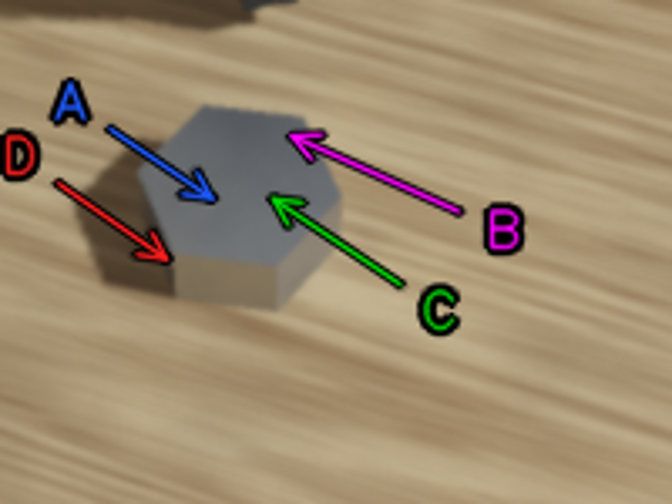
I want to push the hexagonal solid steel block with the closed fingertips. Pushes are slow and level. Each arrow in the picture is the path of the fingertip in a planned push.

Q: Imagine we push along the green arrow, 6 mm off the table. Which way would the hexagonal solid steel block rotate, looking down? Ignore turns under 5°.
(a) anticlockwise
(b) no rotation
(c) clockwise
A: a
